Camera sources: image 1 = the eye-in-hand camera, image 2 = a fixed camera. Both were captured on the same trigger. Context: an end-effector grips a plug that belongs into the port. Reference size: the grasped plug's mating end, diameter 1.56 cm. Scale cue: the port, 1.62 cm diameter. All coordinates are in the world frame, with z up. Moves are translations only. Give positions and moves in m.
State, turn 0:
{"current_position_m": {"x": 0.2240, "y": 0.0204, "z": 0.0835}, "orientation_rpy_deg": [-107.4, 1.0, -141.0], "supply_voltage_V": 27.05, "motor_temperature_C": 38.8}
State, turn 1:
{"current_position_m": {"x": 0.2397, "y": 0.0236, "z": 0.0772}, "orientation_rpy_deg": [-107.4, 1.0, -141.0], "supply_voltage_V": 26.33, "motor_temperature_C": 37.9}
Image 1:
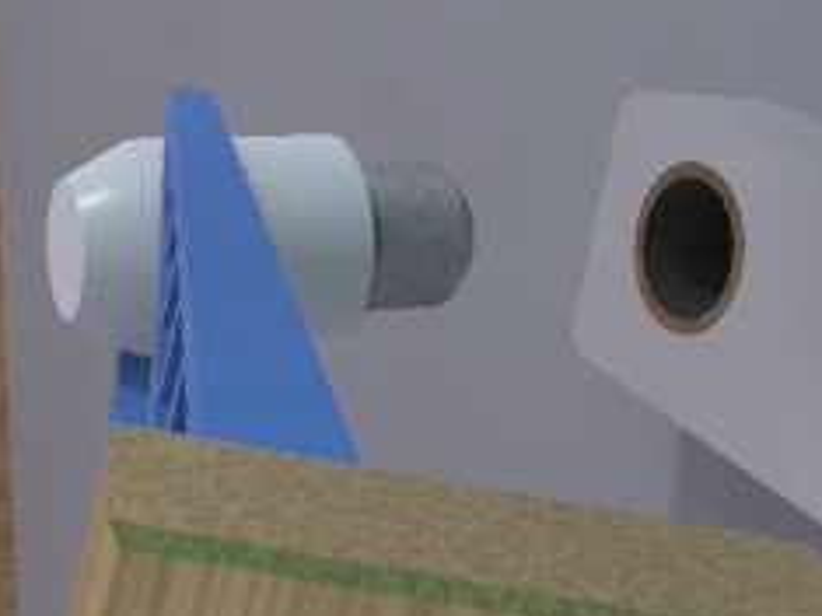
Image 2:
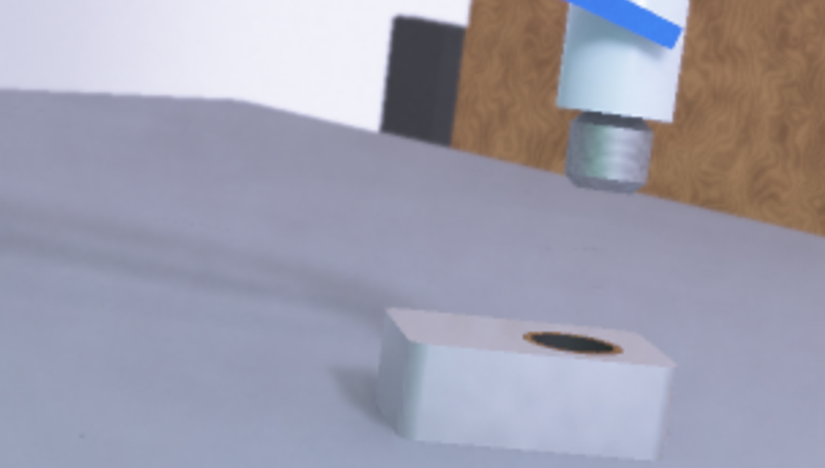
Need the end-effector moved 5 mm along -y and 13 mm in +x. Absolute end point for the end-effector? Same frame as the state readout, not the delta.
{"x": 0.2527, "y": 0.0186, "z": 0.0772}
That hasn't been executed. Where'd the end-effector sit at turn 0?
{"x": 0.2240, "y": 0.0204, "z": 0.0835}
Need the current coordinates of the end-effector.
{"x": 0.2397, "y": 0.0236, "z": 0.0772}
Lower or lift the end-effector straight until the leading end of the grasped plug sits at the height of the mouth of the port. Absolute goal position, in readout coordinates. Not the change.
{"x": 0.2397, "y": 0.0236, "z": 0.0478}
